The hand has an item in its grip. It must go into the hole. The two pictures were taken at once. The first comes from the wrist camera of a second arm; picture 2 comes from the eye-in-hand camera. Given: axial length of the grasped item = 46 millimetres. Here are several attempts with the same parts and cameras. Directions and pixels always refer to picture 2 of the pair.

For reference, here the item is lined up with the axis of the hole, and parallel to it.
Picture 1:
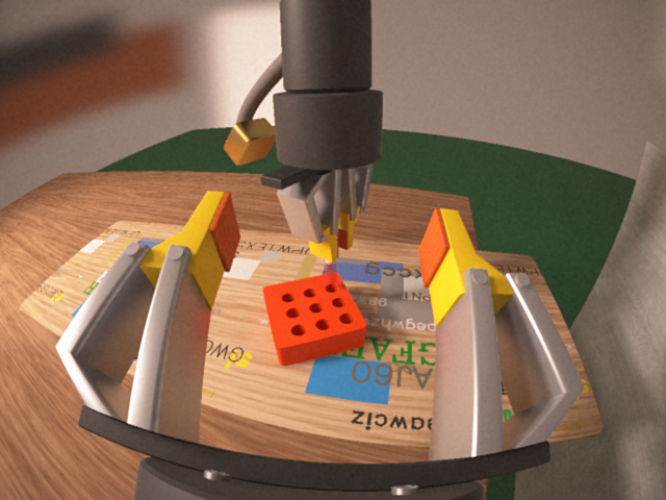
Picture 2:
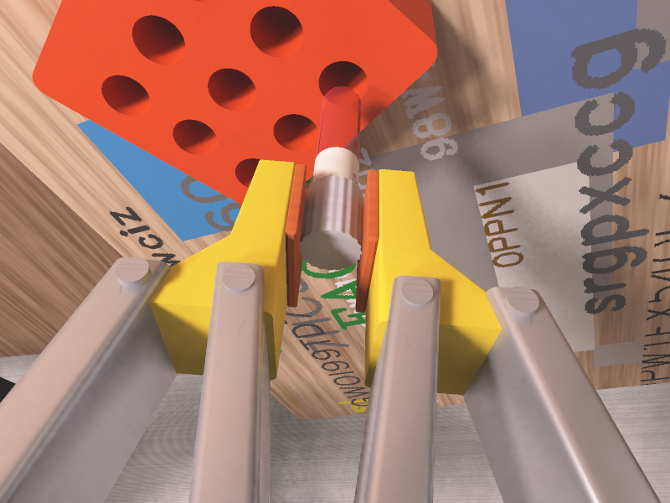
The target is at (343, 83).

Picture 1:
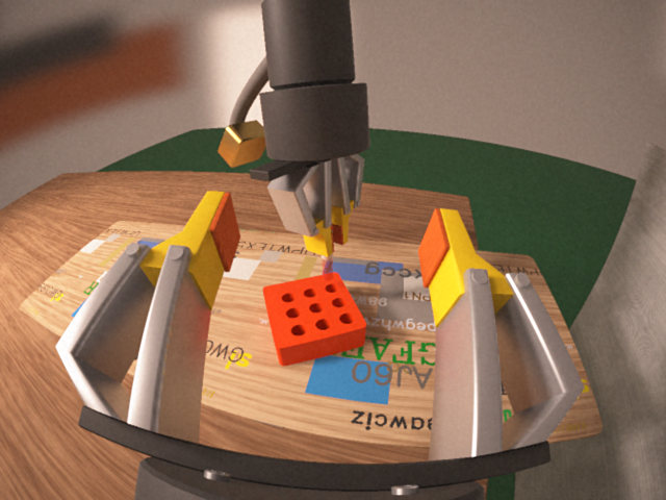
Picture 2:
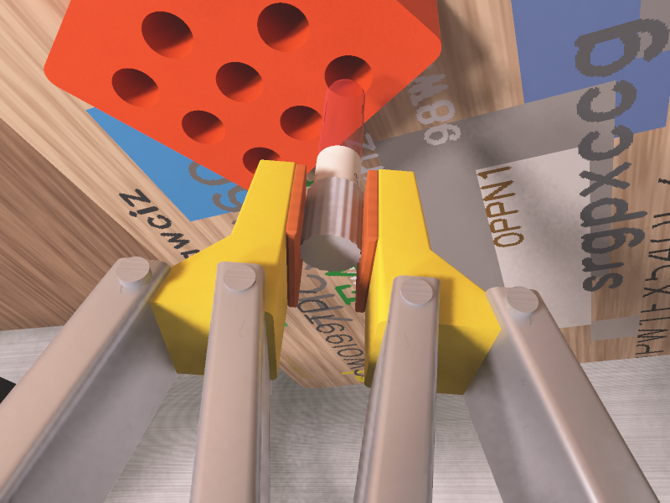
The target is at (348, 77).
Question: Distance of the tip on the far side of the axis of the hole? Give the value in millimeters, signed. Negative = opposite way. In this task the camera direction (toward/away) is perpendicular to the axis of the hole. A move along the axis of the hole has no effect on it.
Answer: -3.3

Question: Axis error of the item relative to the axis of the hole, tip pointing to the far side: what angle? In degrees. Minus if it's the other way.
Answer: 0

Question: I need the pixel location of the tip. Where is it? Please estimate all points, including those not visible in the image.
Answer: (345, 94)

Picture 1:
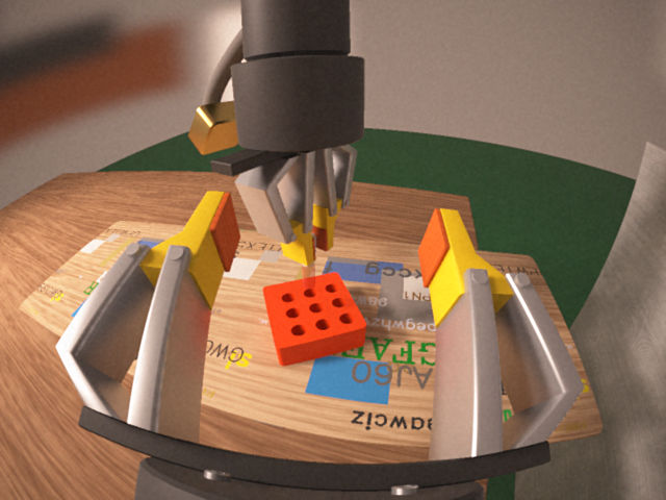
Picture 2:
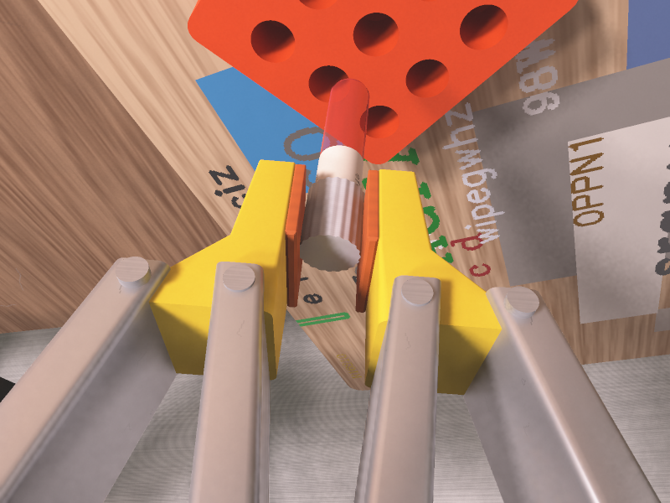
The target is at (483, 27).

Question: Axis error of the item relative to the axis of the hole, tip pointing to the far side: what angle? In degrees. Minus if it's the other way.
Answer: -4

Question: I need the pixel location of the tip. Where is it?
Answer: (350, 93)
